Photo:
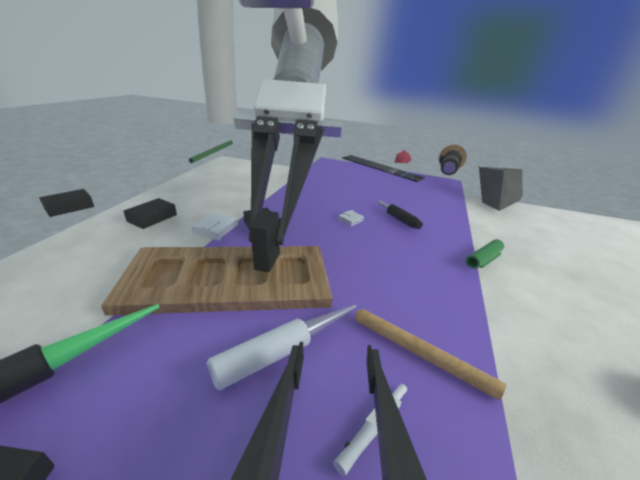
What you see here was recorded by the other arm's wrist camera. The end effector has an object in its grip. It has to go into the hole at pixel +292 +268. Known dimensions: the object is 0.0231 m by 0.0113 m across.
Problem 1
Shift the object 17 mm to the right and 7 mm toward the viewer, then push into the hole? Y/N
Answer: No. Roll the object 19 degrees anticlockwise, as seen from its top. Then make that move, and push it straight in.
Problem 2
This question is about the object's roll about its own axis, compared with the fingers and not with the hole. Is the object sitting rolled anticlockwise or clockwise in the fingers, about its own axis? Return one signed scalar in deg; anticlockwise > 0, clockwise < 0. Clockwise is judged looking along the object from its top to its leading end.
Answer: -8
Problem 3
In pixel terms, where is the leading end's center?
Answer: (267, 261)
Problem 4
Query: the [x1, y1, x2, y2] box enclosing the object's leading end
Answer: [253, 250, 280, 272]
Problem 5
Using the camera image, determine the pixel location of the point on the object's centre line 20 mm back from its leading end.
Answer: (265, 236)
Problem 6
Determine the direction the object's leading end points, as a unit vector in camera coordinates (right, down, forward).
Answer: [-0.04, 0.83, 0.56]
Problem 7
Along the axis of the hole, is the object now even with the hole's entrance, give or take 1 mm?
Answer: yes
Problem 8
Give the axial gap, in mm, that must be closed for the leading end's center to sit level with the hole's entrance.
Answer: 1 mm
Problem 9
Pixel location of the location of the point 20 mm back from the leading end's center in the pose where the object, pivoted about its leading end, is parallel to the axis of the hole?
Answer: (266, 236)
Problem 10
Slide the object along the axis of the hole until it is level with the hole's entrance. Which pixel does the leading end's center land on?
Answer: (267, 261)
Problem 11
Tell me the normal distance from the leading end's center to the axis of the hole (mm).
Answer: 19 mm
